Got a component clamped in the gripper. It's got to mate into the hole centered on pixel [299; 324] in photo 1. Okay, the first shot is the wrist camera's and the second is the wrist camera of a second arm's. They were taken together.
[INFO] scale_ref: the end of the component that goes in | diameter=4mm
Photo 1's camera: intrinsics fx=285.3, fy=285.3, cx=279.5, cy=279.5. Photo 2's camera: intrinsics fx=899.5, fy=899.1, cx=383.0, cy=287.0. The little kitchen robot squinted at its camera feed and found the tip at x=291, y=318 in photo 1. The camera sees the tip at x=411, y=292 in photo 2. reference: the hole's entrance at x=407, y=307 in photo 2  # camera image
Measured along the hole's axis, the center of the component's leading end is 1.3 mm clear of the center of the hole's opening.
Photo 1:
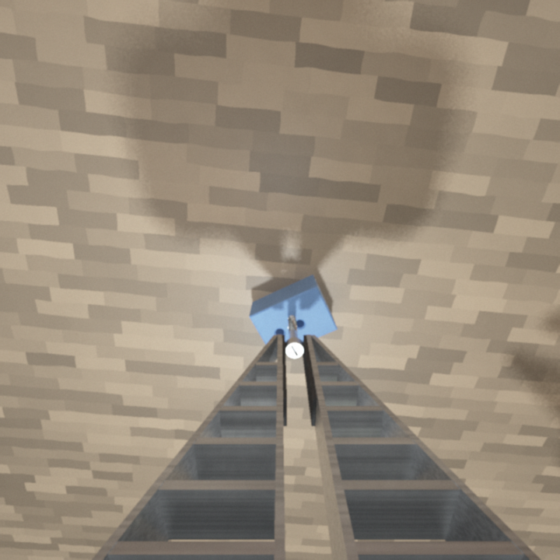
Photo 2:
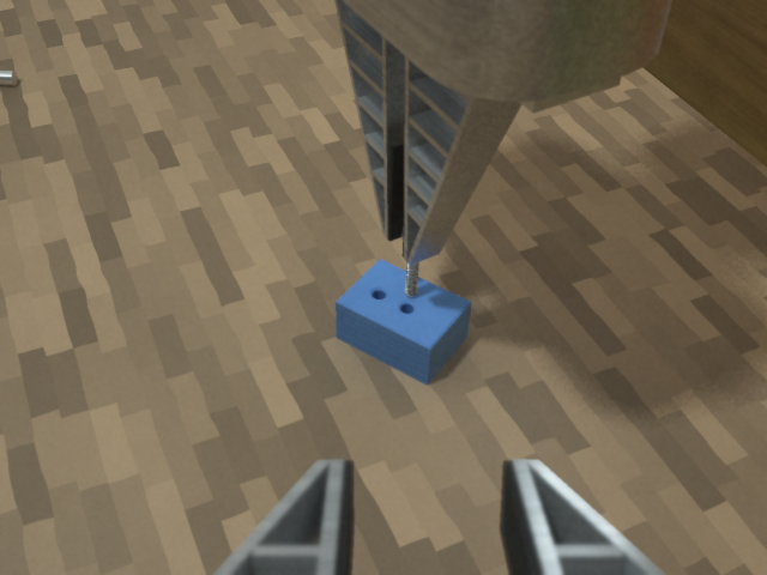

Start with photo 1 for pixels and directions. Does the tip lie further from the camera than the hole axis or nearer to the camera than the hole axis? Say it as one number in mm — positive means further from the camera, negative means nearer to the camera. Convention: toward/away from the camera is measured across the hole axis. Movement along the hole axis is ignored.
-4
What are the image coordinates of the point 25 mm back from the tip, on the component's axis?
x=294, y=347
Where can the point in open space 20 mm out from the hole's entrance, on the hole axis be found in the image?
x=303, y=347
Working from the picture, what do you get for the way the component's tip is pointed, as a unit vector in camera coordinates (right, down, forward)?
[0.00, -0.33, 0.94]
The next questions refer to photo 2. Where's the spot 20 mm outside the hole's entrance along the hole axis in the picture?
x=410, y=261
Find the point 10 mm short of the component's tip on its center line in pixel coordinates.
x=412, y=270
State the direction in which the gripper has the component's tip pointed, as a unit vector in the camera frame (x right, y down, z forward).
[-0.02, 0.72, 0.70]
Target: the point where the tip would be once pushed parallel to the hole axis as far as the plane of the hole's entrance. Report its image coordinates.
x=410, y=295
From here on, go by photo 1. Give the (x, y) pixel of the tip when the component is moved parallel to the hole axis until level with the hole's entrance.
x=291, y=317
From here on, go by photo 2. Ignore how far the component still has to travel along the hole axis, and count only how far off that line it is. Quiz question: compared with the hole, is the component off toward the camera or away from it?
Away from it
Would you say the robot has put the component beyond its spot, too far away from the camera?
Yes
